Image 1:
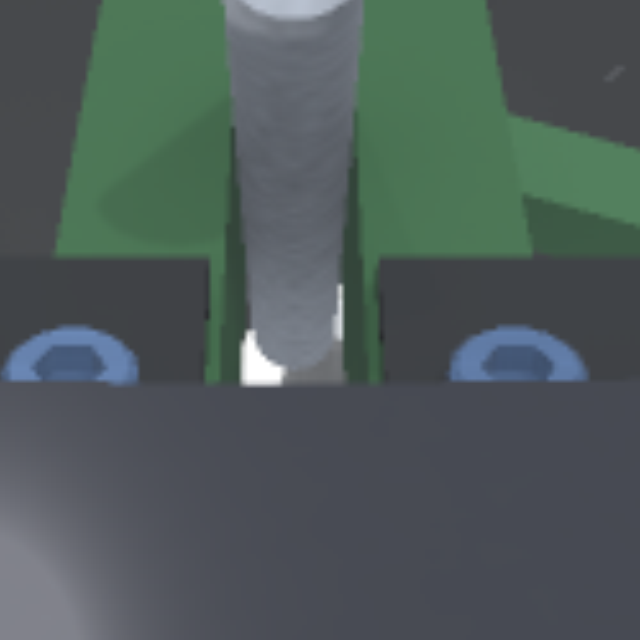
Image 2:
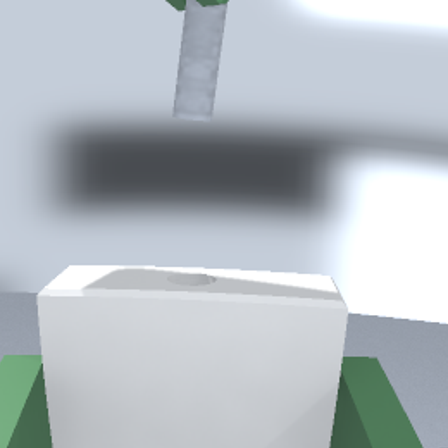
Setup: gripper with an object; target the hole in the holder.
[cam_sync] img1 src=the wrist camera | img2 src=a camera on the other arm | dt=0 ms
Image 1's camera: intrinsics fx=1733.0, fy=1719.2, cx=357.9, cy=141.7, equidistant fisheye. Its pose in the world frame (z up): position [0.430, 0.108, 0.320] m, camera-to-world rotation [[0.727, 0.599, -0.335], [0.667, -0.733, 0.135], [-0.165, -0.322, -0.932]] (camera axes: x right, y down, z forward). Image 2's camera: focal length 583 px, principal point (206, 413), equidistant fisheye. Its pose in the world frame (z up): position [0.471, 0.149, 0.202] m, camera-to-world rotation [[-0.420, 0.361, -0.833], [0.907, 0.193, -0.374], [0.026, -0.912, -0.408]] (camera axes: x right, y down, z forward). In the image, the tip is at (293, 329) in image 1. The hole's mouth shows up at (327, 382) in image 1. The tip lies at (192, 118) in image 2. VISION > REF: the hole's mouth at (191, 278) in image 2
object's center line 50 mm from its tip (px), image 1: (293, 6)
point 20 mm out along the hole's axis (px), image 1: (295, 333)
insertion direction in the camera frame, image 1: [0.09, 0.31, 0.95]
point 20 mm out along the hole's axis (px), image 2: (194, 146)
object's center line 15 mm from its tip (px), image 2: (205, 15)
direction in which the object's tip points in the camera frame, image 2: [-0.12, 0.82, 0.56]
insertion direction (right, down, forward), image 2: [-0.03, 0.88, 0.47]
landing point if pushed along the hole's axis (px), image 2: (188, 279)
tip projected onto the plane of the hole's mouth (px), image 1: (333, 389)

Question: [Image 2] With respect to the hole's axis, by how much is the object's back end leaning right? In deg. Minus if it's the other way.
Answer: +5

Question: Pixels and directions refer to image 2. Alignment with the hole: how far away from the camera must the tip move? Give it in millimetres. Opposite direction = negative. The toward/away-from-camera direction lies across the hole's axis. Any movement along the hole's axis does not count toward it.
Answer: +0.6

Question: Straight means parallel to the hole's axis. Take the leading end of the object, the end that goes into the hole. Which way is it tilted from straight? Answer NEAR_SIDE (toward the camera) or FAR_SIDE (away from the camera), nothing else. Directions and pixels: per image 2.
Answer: FAR_SIDE

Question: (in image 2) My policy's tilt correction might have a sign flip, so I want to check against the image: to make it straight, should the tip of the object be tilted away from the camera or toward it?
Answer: The tip should be tilted toward the camera.

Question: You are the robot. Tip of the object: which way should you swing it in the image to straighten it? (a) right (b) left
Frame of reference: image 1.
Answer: a
